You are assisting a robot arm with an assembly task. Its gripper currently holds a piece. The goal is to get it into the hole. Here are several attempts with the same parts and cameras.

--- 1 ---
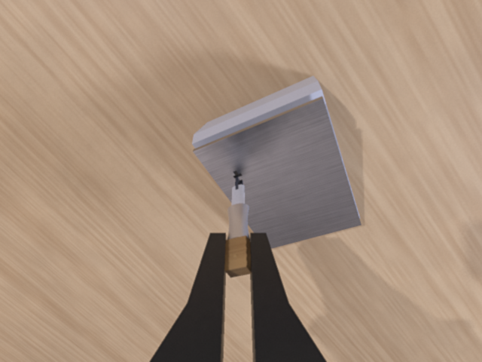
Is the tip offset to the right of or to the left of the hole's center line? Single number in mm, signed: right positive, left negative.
0.9

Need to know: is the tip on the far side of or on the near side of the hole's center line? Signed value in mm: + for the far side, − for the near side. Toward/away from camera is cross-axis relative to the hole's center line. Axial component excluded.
2.0

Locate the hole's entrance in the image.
(236, 174)

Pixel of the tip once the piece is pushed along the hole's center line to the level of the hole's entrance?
(238, 176)

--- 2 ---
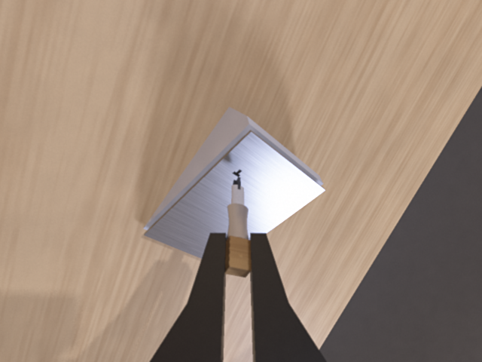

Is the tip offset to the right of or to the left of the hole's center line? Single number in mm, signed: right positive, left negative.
-0.8

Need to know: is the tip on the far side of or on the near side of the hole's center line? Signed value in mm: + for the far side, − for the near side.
-1.0

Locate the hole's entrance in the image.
(238, 172)

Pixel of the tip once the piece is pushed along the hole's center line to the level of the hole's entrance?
(236, 171)

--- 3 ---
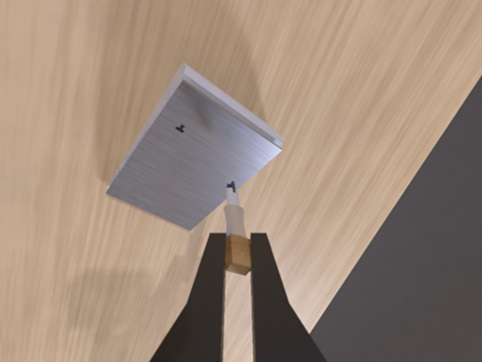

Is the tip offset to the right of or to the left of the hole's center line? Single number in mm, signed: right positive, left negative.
29.2

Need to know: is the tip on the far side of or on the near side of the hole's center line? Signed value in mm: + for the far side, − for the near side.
17.0

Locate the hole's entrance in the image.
(181, 127)

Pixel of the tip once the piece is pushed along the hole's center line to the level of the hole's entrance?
(232, 160)

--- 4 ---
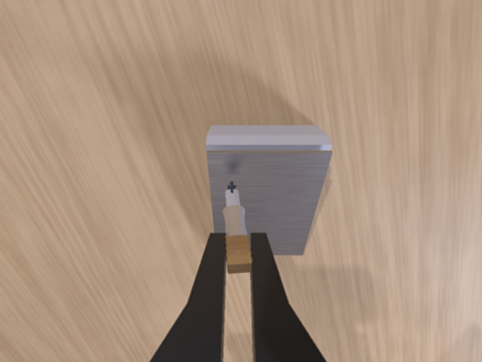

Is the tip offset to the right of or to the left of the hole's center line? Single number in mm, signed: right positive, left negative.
-0.4

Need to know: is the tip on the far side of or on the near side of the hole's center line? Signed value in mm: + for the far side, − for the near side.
-5.9

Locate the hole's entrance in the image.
(231, 184)

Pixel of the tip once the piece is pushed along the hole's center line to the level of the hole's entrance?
(231, 176)

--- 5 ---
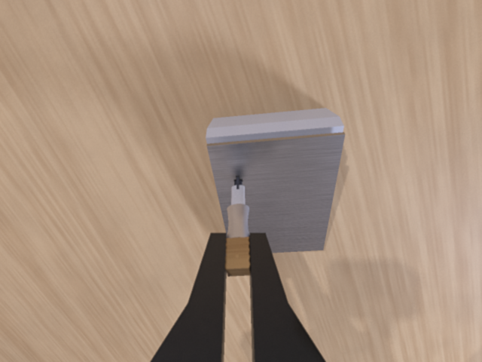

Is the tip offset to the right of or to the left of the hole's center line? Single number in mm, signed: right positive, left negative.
0.0

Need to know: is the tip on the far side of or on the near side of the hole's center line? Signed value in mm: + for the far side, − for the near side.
0.0

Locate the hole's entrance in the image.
(238, 178)

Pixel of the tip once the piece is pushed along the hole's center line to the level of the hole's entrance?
(238, 178)

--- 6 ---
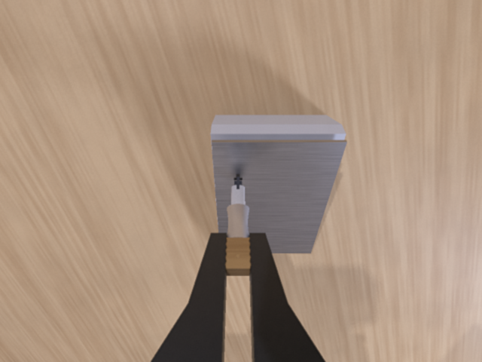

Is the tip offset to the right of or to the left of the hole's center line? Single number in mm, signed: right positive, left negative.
0.0

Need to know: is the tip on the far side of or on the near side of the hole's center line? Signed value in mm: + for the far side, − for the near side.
0.0

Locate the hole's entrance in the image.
(238, 177)

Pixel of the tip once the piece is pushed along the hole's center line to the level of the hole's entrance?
(238, 177)
